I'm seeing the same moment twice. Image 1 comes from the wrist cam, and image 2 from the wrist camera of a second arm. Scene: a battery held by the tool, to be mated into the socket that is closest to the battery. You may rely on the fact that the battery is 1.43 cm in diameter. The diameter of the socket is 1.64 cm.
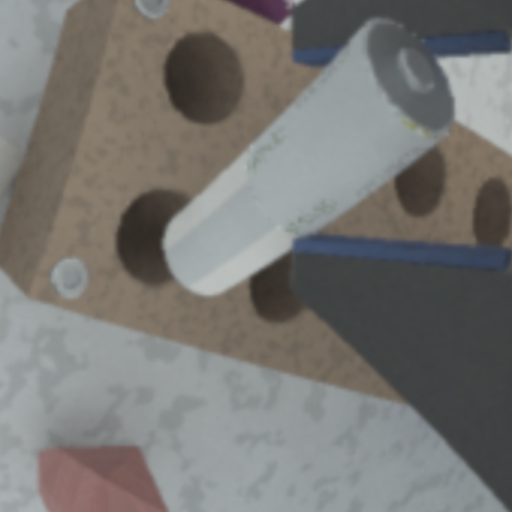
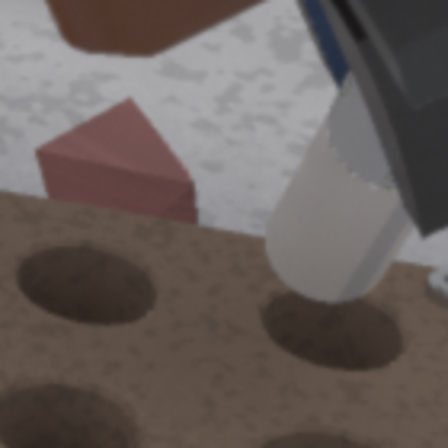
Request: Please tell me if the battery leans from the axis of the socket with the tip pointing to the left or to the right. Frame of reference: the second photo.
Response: left
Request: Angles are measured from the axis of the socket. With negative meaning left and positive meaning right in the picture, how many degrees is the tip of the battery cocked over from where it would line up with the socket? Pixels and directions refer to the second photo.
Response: -7.8°
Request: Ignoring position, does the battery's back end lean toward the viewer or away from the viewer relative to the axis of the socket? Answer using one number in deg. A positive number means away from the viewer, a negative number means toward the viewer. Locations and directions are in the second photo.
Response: -27.5
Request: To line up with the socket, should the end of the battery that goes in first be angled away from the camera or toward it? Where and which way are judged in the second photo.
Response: toward
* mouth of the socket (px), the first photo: [161, 237]
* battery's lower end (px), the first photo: [202, 252]
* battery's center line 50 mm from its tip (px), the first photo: [412, 73]
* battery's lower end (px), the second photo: [326, 246]
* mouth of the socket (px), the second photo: [334, 325]
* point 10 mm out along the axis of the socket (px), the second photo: [356, 252]
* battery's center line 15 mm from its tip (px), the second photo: [366, 179]
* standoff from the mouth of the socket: 10.0 mm
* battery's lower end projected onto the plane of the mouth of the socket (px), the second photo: [304, 319]
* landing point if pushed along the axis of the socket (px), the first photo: [177, 243]
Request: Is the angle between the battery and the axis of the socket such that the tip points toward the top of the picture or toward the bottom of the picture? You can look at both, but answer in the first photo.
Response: down
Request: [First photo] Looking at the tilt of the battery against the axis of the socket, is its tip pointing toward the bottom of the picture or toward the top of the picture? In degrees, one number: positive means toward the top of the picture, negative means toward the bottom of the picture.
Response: -28.3
